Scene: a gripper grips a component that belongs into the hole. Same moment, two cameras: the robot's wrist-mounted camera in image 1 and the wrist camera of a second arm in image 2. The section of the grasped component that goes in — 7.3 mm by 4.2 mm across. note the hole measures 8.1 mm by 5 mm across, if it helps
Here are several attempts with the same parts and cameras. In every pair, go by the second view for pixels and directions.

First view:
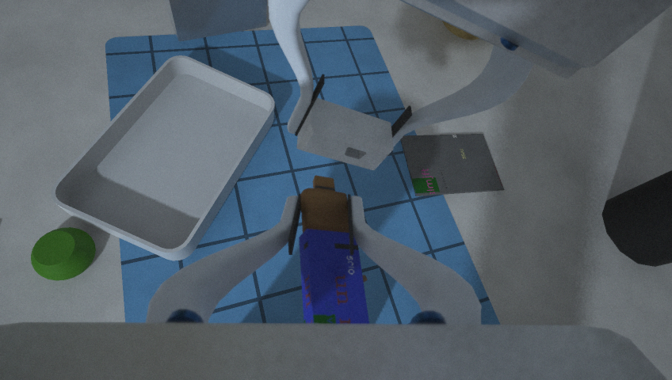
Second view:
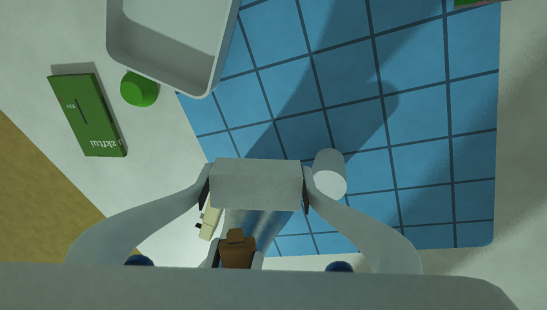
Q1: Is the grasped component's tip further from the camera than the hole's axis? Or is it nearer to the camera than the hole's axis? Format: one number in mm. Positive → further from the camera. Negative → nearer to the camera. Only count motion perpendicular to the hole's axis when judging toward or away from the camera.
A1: 2.2
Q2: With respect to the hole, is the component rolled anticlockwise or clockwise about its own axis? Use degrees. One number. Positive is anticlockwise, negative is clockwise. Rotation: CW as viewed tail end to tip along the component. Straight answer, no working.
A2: -2
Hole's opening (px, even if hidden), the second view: [265, 204]
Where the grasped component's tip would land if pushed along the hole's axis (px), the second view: [234, 201]
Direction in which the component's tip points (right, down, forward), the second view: [-0.08, -0.91, -0.40]
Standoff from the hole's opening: 14.9 mm

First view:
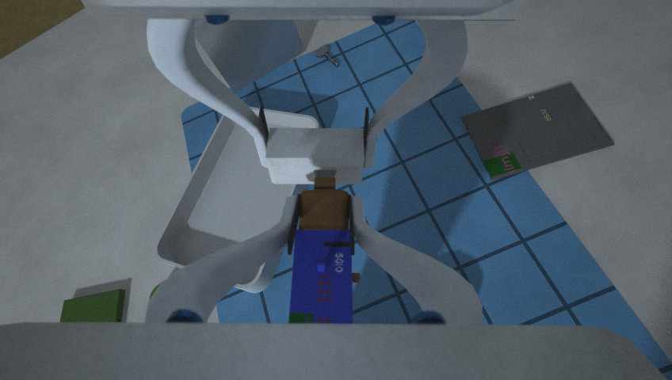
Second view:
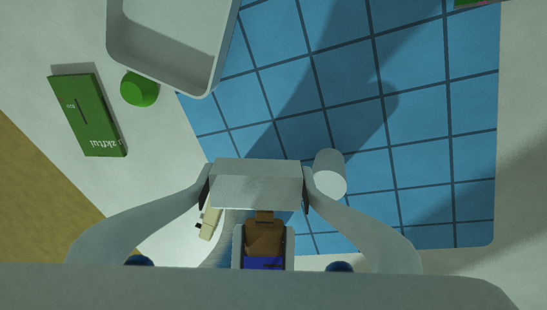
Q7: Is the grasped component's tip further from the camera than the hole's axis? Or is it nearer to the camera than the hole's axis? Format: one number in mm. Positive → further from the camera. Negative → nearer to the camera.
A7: 0.0
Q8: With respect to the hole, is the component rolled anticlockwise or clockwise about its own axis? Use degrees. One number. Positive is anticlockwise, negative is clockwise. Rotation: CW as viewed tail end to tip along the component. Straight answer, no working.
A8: 0
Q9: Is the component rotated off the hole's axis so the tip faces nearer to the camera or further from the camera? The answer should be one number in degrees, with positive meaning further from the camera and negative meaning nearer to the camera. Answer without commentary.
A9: 0
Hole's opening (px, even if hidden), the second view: [265, 204]
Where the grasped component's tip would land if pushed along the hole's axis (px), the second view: [265, 204]
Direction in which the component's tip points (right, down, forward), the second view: [0.04, -0.92, -0.40]
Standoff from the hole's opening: 2.8 mm
